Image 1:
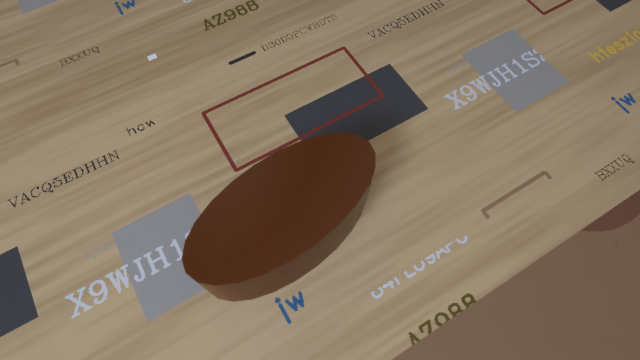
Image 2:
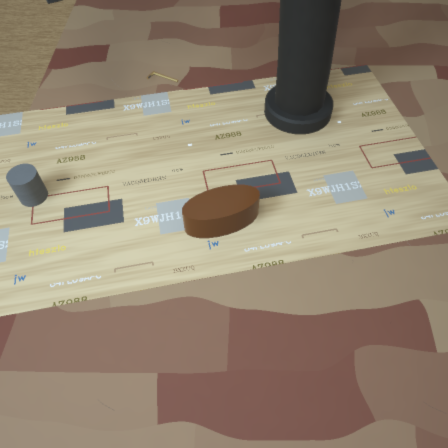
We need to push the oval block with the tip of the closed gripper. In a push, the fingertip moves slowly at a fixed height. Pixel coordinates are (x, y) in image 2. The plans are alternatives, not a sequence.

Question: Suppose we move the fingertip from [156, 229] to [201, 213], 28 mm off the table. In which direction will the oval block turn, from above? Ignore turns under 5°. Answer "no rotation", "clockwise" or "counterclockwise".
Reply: no rotation

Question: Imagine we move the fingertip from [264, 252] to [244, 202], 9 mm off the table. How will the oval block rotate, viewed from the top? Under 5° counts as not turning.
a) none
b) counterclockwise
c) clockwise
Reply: b

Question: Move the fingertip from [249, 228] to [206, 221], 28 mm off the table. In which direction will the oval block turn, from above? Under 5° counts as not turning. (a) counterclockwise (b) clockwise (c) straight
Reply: b
